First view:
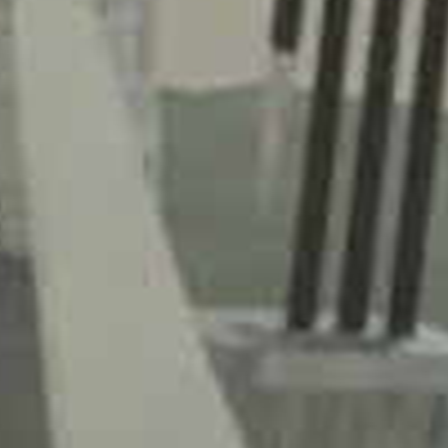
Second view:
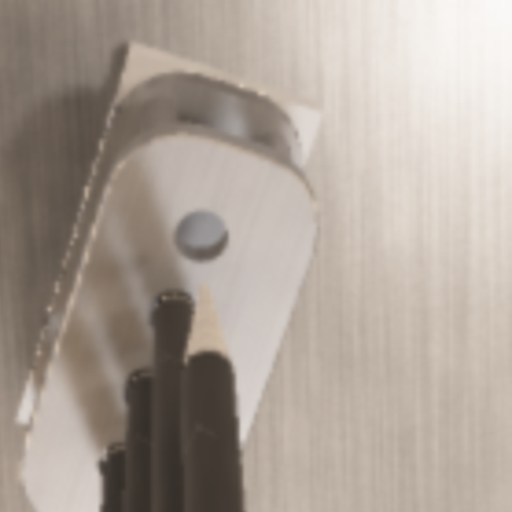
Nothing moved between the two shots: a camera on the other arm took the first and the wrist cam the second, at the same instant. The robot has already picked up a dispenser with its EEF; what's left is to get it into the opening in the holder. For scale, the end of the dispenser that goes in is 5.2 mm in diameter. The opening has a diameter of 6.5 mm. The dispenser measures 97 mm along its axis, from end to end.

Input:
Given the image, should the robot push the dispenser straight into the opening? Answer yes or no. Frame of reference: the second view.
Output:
Yes. It's lined up and straight, so push it straight in.
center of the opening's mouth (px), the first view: (247, 328)
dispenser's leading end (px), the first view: (262, 217)
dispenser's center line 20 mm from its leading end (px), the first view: (277, 99)
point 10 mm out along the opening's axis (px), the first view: (254, 269)
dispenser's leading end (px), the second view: (204, 287)
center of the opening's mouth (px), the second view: (201, 236)
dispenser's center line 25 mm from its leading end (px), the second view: (207, 361)
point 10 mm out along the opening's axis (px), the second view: (203, 260)
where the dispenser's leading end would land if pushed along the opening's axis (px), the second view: (201, 240)
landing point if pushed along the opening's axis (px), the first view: (248, 328)
